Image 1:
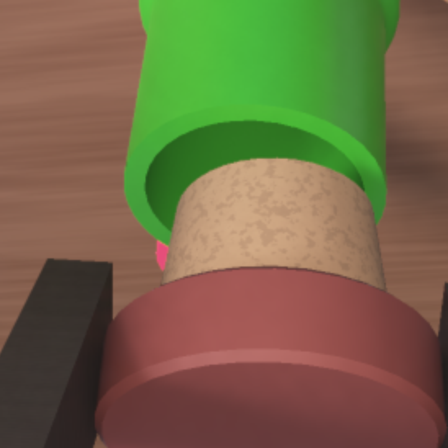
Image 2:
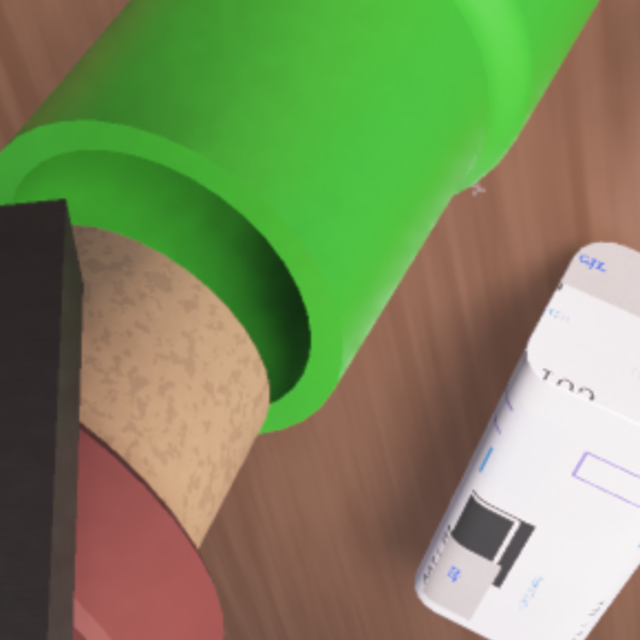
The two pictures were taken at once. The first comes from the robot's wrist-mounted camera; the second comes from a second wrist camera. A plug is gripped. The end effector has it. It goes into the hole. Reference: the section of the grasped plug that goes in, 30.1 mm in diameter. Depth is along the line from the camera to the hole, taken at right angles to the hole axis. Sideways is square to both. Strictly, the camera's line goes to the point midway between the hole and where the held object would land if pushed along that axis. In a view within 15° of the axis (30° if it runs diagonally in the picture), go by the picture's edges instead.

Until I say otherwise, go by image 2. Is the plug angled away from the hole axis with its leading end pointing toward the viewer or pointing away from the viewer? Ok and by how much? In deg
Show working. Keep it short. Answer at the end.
If it were straight, the plug would be seen about 55° from end-on
It's seen about 58° from end-on
Its rear end leans 58 - 55 = 3° away from the viewer, so its leading end points toward the viewer
So: 3° toward
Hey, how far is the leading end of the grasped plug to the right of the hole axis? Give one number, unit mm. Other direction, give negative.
1.4
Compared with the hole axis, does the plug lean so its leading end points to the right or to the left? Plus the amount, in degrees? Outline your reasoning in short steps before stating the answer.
Leading end at (136, 341)
10 mm back along its center line: (77, 420)
If it were straight, that would be at (80, 419)
The difference has a component of 2.8 px to the left
At about 11.58 px/mm, that's 2.8 / 11.58 = 0.2 mm
Its rear end leans asin(0.2 / 10) = 1° that way, so its leading end points to the right
So: 1° right
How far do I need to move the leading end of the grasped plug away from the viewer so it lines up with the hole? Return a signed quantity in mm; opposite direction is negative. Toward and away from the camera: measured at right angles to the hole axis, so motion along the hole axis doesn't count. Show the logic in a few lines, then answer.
Image 2: leading end at (136, 341), hole at (155, 289)
Image 1: leading end at (274, 219), hole at (254, 195)
Let g be the gap along the axis, d the offset away from image 2's camera, and s the offset to the right in image 2
s ≈ 1.4 mm
In image 2 it looks 4.7 mm out along the axis: 0.8 g + 0.59 d = 4.7
In image 1 it looks 3.1 mm across the axis (right is positive): 0.88 d + 0.48 s = 3.1
Solving: g = 3.8 mm, d = 2.8 mm
So: -2.8
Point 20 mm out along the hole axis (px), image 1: (244, 317)
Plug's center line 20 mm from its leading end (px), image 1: (271, 348)
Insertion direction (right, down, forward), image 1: [0.07, -0.80, 0.60]
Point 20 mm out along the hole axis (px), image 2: (39, 448)
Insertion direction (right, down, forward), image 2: [0.50, -0.72, 0.48]
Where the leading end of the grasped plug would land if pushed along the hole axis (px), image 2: (157, 313)
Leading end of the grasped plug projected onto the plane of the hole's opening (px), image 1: (276, 197)
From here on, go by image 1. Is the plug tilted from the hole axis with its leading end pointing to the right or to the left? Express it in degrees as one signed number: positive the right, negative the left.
-2
